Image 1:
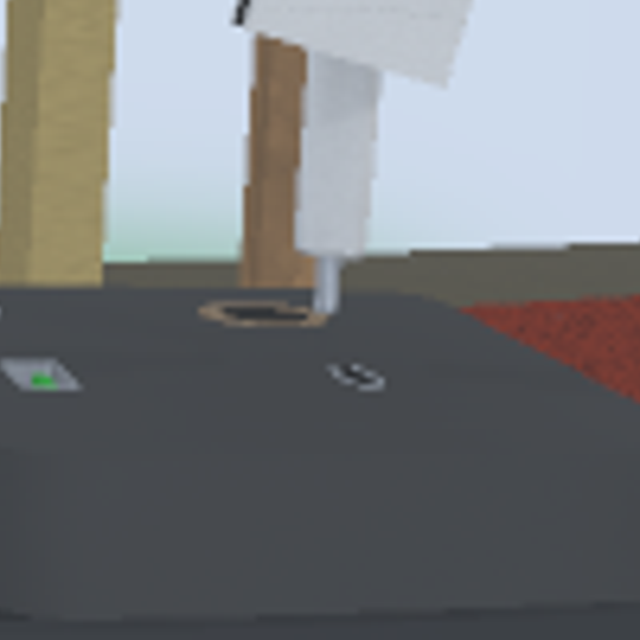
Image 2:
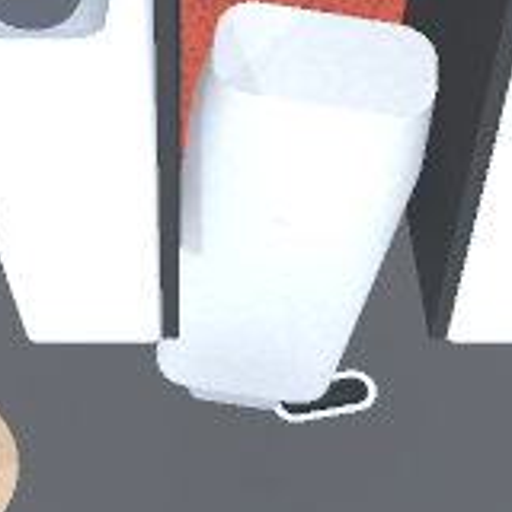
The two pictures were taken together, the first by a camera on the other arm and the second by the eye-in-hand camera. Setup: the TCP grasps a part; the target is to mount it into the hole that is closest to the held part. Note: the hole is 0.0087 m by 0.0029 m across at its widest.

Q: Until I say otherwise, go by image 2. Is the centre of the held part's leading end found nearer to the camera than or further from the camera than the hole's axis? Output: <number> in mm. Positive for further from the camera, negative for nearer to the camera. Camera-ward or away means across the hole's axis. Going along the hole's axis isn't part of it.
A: -5.2
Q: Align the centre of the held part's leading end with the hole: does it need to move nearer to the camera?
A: no
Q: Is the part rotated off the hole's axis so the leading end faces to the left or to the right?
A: left
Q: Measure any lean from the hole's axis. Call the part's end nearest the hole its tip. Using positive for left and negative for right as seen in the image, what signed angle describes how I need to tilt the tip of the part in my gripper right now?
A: -3°
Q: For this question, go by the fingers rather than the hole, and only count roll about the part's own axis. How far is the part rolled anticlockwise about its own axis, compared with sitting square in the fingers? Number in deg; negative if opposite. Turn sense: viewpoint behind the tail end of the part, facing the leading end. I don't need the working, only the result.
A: -7
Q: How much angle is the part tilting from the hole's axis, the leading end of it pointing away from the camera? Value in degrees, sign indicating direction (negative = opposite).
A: -1
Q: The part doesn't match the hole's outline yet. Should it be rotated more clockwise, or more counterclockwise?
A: It should be rotated more counterclockwise.
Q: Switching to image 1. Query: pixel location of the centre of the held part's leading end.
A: (326, 306)
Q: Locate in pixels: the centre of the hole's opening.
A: (357, 376)
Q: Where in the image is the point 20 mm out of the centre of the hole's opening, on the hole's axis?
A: (368, 198)
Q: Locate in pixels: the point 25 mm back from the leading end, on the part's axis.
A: (343, 89)
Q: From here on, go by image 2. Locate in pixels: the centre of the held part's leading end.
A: (233, 392)
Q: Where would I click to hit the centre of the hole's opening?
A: (324, 395)
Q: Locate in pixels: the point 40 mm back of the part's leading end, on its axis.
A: (318, 84)
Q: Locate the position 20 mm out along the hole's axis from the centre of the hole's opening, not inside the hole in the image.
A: (360, 284)
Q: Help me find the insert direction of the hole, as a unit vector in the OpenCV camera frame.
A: [-0.04, 0.48, 0.88]
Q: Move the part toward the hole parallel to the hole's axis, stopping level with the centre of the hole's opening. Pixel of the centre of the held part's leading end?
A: (228, 422)
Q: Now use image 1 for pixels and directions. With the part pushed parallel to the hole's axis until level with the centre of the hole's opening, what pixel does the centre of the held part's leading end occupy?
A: (323, 359)
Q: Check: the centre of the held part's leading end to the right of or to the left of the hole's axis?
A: left
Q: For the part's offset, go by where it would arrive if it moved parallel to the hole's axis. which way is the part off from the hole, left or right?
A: left
